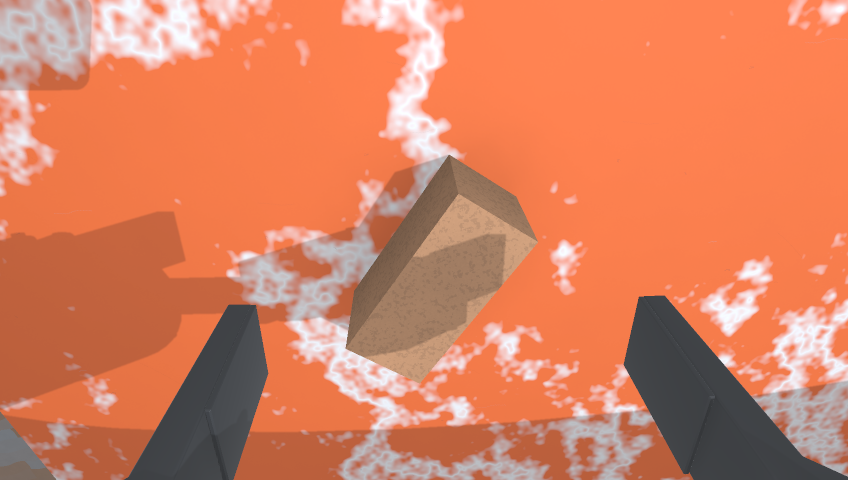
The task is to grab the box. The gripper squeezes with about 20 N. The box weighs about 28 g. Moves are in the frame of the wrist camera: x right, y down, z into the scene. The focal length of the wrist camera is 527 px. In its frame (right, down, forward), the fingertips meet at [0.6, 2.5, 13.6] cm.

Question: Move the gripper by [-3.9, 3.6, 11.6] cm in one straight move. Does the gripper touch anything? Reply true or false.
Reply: false

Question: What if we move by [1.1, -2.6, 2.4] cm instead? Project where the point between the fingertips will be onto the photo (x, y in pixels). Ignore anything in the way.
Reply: [482, 235]

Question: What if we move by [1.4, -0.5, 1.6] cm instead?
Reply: [492, 308]

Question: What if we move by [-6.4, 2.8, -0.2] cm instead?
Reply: [196, 448]

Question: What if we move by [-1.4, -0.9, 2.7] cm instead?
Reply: [398, 291]
